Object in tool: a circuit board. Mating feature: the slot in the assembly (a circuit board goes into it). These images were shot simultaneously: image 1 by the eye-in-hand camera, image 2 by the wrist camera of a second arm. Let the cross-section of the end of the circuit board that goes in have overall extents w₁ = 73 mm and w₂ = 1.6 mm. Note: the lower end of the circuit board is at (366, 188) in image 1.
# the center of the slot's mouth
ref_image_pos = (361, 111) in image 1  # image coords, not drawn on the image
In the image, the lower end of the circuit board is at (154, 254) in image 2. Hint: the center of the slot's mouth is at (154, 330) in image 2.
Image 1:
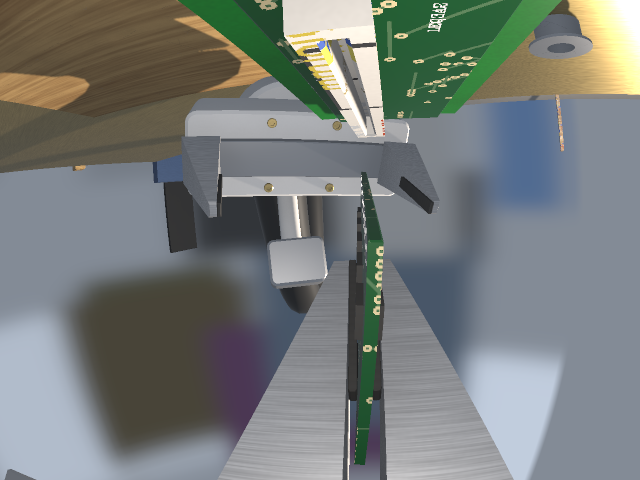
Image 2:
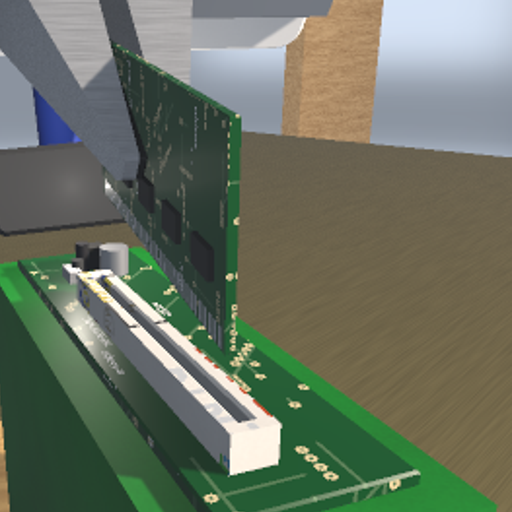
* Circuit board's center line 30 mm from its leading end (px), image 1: (362, 321)
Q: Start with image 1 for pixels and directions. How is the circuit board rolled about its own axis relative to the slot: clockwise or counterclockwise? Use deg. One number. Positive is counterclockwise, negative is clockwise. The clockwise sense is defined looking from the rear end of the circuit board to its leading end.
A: -5
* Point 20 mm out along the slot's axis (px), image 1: (367, 210)
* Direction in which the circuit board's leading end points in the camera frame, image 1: [-0.01, -0.96, -0.28]
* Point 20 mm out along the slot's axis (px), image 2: (153, 231)
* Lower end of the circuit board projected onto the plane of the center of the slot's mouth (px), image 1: (362, 112)
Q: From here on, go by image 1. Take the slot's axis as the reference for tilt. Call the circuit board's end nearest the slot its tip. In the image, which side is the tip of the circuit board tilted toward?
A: Right
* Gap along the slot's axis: 15.6 mm
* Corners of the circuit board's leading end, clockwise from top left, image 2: (105, 194), (112, 193), (230, 349), (220, 351)
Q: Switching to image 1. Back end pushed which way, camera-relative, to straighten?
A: Toward the camera.
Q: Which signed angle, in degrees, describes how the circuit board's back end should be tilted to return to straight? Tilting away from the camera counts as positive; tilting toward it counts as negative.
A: -7°
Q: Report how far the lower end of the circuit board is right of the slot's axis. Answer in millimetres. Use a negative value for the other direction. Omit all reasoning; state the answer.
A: 0.0
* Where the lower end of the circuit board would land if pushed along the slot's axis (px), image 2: (154, 331)
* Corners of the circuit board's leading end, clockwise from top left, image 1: (361, 172), (366, 172), (382, 236), (367, 236)
